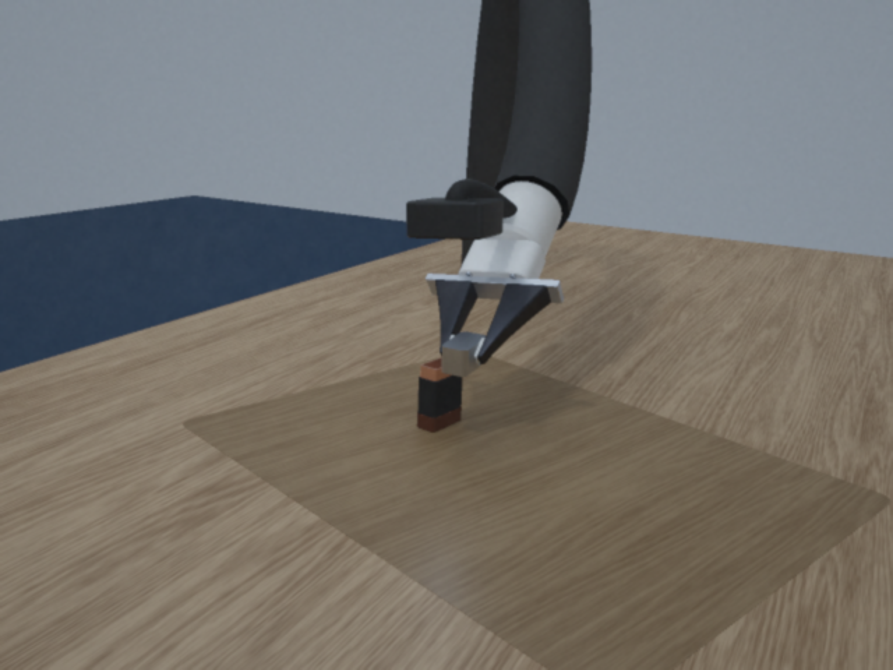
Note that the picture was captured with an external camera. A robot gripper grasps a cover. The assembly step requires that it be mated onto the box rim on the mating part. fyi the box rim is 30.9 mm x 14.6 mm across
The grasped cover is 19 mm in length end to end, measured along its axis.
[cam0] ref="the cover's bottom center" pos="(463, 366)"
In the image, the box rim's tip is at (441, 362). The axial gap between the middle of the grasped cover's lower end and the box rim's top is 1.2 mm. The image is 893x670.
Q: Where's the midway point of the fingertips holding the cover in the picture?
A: (461, 359)
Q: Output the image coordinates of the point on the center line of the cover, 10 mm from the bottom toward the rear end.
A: (464, 352)
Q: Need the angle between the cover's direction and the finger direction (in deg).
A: 60
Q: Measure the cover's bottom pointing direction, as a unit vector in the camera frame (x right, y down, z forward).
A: [-0.02, 0.94, 0.34]
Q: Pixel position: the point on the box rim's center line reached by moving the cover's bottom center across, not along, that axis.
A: (441, 360)
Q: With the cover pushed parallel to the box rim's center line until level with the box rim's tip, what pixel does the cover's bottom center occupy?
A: (463, 368)
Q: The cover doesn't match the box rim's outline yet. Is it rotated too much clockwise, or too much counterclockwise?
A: It's rotated too much counterclockwise.
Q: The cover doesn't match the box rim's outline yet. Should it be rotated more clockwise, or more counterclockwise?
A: It should be rotated more clockwise.
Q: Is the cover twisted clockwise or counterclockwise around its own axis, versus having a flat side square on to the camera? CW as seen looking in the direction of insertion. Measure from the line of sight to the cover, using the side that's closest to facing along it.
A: Clockwise
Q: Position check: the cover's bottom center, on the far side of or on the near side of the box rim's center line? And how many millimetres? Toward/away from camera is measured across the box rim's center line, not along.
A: Hard to tell from this view: probably between 15.0 mm to the near side and 2.0 mm to the near side. I'd look again from closer, or from another side.
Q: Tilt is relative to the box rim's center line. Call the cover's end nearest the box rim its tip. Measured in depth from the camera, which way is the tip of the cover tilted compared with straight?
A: Away from the camera
